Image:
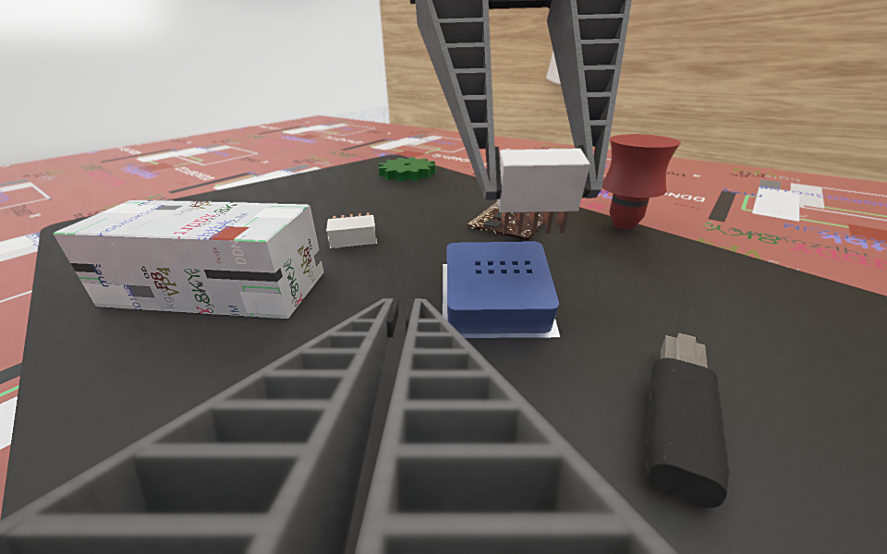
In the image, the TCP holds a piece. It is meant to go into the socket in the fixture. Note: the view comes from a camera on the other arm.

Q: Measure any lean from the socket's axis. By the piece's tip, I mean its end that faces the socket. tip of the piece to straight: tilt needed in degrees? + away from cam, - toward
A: +2.0°
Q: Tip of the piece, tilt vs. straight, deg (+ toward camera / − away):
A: 2.0°
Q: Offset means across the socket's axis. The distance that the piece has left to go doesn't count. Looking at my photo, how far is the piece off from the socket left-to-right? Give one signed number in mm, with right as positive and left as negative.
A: +8 mm
